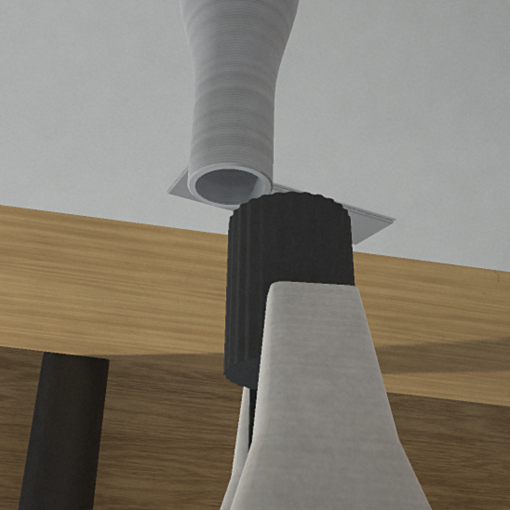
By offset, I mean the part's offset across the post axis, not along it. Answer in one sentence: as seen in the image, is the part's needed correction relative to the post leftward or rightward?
Its needed correction is leftward.

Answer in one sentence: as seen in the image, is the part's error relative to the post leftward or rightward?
Its error is rightward.

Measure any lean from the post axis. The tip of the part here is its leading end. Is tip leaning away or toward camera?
away

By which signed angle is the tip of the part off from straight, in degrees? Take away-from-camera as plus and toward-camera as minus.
+3°

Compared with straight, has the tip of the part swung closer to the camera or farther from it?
farther
